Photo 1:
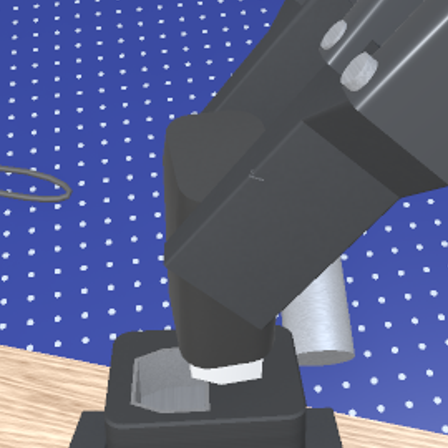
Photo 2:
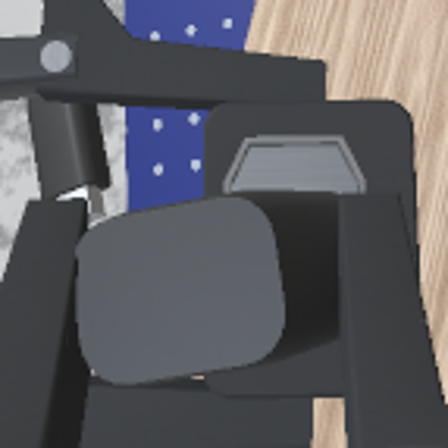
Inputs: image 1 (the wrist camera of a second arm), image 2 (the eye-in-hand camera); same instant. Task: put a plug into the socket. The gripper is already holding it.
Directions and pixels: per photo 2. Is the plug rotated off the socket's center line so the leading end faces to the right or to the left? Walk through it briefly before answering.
Leading end at (300, 269)
50 mm back along its center line: (177, 289)
If it were straight, that would be at (303, 278)
The difference has a component of 126.8 px to the left
At about 9.55 px/mm, that's 126.8 / 9.55 = 13.3 mm
Its tail end leans asin(13.3 / 50) = 15° that way, so its leading end points to the right
Answer: Right
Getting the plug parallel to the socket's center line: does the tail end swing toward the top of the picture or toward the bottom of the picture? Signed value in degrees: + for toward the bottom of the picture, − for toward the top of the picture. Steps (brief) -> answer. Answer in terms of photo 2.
Leading end at (300, 269)
50 mm back along its center line: (177, 289)
If it were straight, that would be at (303, 278)
The difference has a component of 11.6 px toward the bottom of the picture
At about 10.22 px/mm, that's 11.6 / 10.22 = 1.1 mm
Its tail end leans asin(1.1 / 50) = 1° that way, so its leading end points toward the top of the picture
Answer: -1
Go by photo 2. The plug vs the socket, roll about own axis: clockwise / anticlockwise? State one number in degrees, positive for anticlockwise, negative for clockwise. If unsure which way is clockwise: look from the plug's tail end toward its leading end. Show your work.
Across its leading end, its midline runs from (292, 218) to (308, 321)
Matched to the socket, that would run from (299, 217) to (301, 321)
So it's rolled about 9° anticlockwise
Answer: 9
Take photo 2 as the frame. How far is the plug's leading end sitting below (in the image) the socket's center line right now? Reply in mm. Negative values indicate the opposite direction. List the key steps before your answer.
Leading end at (300, 269), socket at (294, 192)
Gap along the axis ≈ 6.9 mm
Pushed straight in, it lands at (299, 268)
Its miss has a component of 75.6 px toward the bottom of the picture
Scale that way ≈ 7.51 px/mm
Offset = 75.6 / 7.51 = 10.1 mm
Answer: 10.1
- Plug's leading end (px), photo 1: (219, 347)
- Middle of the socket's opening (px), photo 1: (170, 378)
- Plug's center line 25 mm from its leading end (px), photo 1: (220, 261)
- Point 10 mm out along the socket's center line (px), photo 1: (168, 338)
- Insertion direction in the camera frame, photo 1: [0.00, 0.91, 0.42]
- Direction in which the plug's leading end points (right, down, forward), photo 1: [-0.03, 0.77, 0.64]
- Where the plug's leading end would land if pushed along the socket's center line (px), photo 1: (219, 374)
